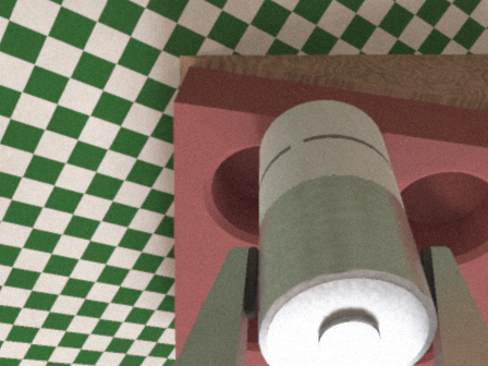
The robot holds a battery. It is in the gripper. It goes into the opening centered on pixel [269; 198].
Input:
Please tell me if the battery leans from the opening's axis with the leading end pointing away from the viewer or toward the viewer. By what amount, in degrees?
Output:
2 degrees away

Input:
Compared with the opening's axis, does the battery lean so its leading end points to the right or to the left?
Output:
left

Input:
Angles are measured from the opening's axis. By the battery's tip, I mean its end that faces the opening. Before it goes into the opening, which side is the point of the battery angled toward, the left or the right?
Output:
It's angled toward the left.

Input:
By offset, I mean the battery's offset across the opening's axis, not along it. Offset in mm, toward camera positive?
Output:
18.7 mm

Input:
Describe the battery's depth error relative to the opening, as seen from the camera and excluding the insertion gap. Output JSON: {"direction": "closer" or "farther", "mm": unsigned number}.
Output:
{"direction": "closer", "mm": 18.7}
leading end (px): (322, 155)
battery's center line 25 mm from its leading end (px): (331, 214)
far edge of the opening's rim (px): (266, 241)
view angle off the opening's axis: 39 degrees
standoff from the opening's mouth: 3.0 mm
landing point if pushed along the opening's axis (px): (322, 149)
